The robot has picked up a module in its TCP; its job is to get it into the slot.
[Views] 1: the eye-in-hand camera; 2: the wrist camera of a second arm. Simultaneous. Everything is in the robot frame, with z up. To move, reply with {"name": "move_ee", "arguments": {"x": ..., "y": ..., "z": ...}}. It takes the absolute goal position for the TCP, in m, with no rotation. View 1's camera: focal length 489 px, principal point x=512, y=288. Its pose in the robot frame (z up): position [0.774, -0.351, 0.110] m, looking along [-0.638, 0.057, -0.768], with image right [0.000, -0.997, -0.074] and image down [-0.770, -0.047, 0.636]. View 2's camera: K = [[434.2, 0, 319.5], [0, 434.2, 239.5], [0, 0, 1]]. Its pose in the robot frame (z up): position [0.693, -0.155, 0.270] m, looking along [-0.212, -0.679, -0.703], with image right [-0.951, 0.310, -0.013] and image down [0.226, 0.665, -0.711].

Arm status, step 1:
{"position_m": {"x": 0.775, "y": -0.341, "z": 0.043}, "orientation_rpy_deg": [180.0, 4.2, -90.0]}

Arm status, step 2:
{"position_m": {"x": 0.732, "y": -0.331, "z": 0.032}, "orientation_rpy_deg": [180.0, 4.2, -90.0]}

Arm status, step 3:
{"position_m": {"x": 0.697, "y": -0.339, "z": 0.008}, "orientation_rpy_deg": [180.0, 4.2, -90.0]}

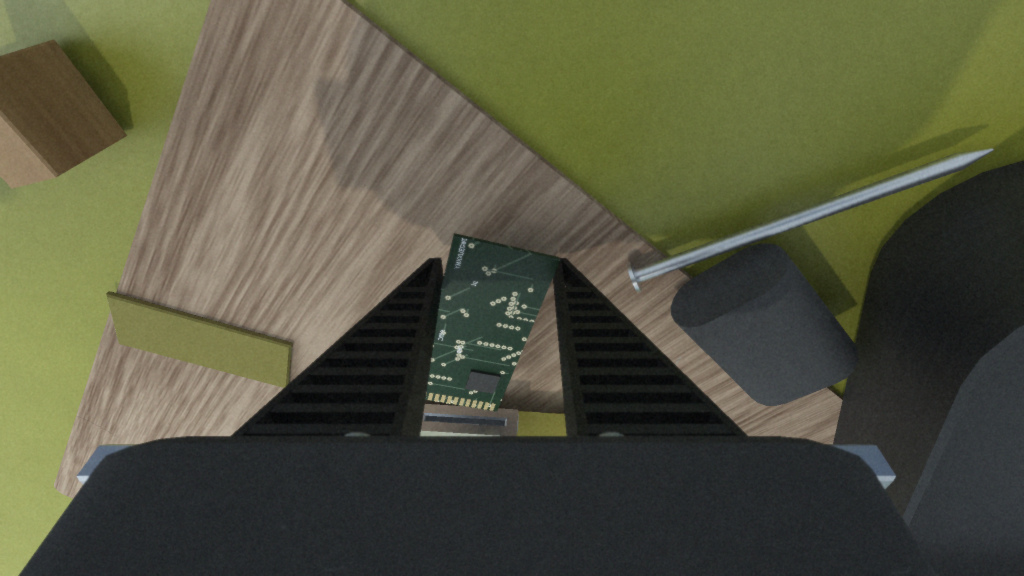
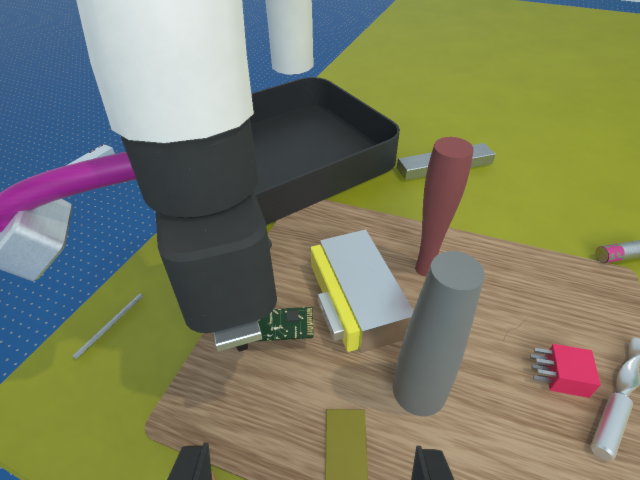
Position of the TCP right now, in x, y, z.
{"x": 0.697, "y": -0.339, "z": 0.008}

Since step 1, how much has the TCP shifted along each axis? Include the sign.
{"x": -0.078, "y": 0.002, "z": -0.035}

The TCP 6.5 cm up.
{"name": "move_ee", "arguments": {"x": 0.697, "y": -0.339, "z": 0.073}}

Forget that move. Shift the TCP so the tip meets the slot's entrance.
{"name": "move_ee", "arguments": {"x": 0.687, "y": -0.341, "z": 0.007}}
